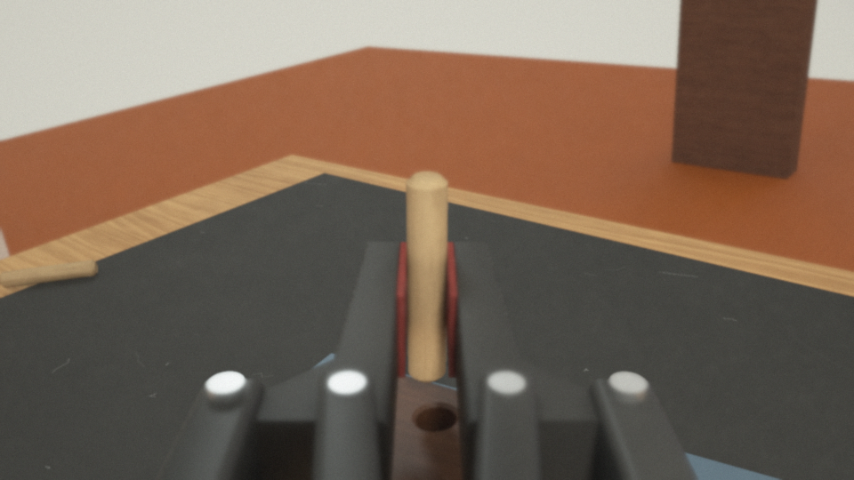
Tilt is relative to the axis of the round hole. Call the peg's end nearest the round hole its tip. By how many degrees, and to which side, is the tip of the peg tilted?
4° to the left

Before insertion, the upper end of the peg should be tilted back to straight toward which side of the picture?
Left

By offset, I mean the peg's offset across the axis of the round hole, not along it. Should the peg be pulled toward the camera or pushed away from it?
pulled

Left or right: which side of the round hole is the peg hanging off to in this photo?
left
